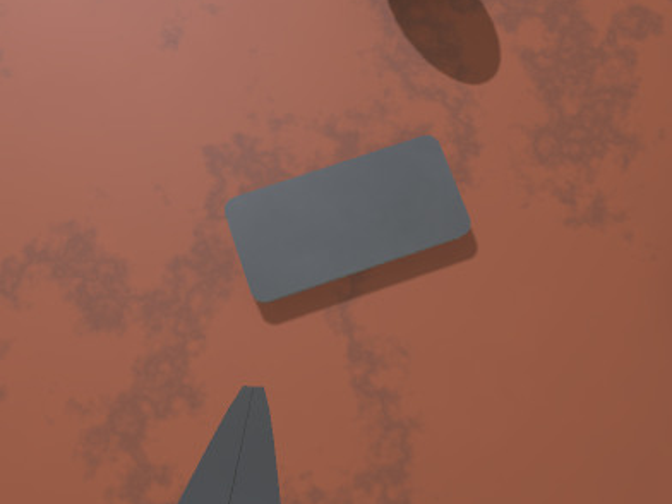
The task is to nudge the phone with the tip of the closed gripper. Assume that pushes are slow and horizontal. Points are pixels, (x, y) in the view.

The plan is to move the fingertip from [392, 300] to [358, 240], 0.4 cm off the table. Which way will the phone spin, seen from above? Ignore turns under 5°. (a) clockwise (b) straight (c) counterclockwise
b
